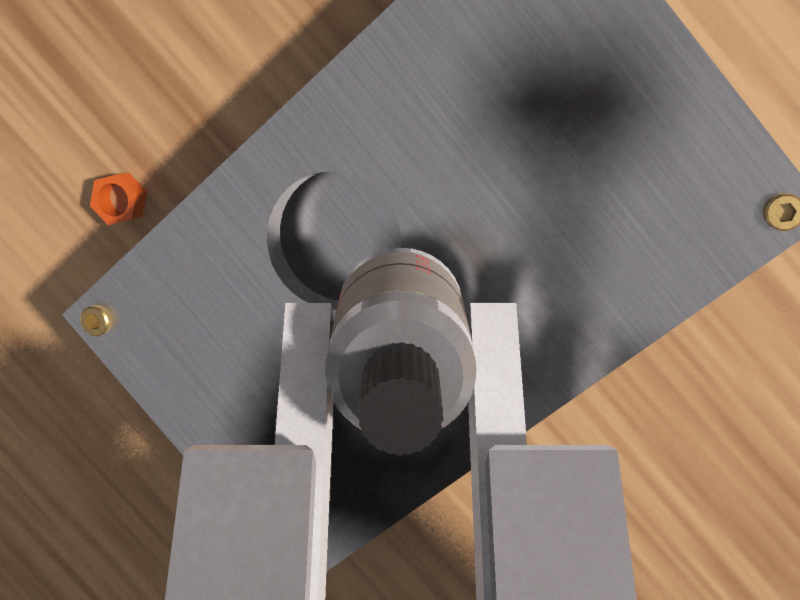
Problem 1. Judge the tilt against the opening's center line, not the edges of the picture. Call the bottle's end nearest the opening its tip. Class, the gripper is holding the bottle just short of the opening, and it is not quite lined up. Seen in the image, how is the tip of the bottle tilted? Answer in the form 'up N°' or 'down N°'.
up 6°
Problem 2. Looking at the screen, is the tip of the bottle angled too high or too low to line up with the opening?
Too high
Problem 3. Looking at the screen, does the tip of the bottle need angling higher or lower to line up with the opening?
Lower
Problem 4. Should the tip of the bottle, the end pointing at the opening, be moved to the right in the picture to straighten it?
Yes
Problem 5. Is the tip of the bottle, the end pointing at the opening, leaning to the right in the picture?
No
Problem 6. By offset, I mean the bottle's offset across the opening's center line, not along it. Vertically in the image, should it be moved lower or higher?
Higher
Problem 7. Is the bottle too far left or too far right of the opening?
right
